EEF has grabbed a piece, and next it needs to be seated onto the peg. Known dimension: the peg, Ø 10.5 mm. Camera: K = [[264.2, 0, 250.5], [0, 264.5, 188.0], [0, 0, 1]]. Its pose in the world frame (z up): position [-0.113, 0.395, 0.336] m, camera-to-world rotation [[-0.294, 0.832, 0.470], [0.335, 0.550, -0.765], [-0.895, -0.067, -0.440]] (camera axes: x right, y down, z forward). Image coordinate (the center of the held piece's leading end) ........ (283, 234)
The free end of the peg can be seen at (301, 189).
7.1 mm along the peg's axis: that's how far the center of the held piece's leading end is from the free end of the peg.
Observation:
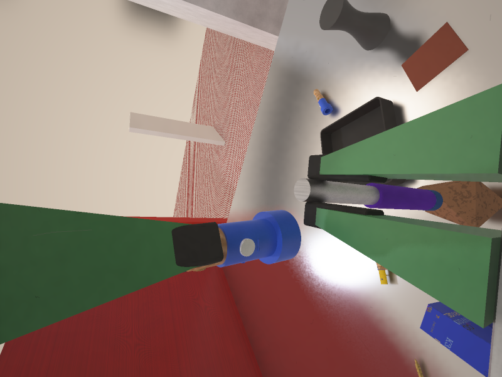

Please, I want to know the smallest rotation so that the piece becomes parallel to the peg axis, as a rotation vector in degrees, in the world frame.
[5, -2, 1]
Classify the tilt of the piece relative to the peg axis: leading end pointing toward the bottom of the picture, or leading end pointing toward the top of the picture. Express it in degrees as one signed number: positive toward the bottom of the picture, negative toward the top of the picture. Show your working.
Leading end at (283, 234)
30 mm back along its center line: (223, 244)
If it were straight, that would be at (221, 236)
The difference has a component of 7.3 px toward the bottom of the picture
At about 2.72 px/mm, that's 7.3 / 2.72 = 2.7 mm
Its tail end leans asin(2.7 / 30) = 5° that way, so its leading end points toward the top of the picture
So: -5
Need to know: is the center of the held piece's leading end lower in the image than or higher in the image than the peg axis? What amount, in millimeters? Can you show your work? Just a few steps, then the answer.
Leading end at (283, 234), peg at (301, 189)
Gap along the axis ≈ 7.1 mm
Pushed straight on, it lands at (295, 234)
Its miss has a component of 44.4 px toward the bottom of the picture
Scale that way ≈ 2.24 px/mm
Offset = 44.4 / 2.24 = 19.8 mm
So: Lower, 19.8 mm
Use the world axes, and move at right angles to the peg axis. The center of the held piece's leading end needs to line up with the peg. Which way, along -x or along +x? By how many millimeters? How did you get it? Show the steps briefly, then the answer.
Move toward the bottom of the picture ≈ -19.8 mm, along [0.80, 0.61, -0.01]
Move to the far side ≈ -3.8 mm, along [0.60, -0.79, 0.11]
x: -19.8 × 0.8 + -3.8 × 0.6 = -18.1 mm
So: -x, 18.1 mm
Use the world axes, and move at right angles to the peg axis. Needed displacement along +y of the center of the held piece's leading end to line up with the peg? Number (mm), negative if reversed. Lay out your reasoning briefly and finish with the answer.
Move toward the bottom of the picture ≈ -19.8 mm, along [0.80, 0.61, -0.01]
Move to the far side ≈ -3.8 mm, along [0.60, -0.79, 0.11]
y: -19.8 × 0.61 + -3.8 × -0.79 = -9.1 mm
So: -9.1
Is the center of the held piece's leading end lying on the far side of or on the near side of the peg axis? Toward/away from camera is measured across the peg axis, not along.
Far side
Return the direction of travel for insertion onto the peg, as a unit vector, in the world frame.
[0.06, -0.10, -0.99]
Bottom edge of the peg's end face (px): (301, 201)
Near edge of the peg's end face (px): (310, 189)
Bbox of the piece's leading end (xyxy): [267, 209, 301, 259]
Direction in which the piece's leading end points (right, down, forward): [0.81, -0.02, 0.58]
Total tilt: 6°
